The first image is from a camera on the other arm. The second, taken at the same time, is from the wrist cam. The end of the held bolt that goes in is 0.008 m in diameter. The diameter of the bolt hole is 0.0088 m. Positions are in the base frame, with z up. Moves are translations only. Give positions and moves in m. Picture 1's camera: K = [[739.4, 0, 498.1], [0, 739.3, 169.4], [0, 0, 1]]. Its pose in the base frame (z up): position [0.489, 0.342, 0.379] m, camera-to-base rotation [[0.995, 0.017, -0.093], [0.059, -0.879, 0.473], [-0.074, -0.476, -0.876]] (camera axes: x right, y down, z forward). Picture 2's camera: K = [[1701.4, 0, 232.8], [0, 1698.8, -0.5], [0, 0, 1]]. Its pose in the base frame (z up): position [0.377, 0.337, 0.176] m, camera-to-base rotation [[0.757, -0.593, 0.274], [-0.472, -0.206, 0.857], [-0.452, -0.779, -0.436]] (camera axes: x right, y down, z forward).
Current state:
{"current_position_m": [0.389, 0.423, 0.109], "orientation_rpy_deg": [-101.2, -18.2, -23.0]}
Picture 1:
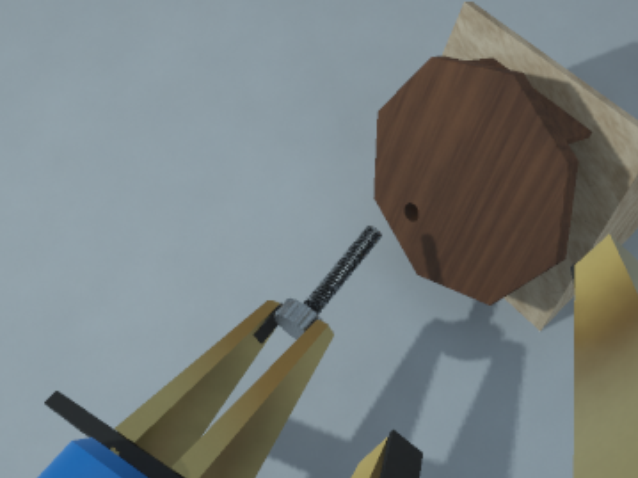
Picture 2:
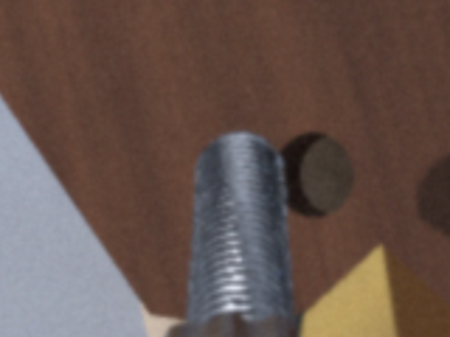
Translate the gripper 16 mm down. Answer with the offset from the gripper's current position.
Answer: [0.000, 0.000, -0.016]
